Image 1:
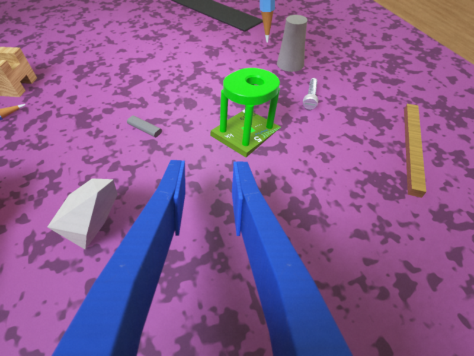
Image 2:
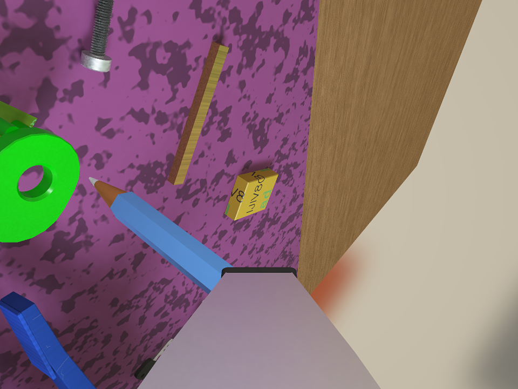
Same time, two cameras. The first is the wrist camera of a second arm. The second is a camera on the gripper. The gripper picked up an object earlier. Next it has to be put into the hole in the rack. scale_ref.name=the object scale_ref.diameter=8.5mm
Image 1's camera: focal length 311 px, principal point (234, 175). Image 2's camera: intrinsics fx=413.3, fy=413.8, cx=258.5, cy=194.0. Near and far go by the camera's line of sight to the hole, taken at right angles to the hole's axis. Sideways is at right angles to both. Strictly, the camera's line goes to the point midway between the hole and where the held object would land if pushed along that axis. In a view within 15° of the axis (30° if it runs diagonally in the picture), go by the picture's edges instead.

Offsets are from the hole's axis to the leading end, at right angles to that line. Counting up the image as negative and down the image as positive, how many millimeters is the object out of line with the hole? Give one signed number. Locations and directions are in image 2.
-9.7 mm
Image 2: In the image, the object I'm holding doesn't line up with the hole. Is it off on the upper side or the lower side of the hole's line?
upper
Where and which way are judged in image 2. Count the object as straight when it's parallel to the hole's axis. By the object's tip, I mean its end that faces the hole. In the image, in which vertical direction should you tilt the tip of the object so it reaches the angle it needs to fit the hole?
Down
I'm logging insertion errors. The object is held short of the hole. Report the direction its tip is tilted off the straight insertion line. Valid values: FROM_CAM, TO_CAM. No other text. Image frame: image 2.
FROM_CAM
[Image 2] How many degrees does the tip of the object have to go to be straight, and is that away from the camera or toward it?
6°, toward the camera
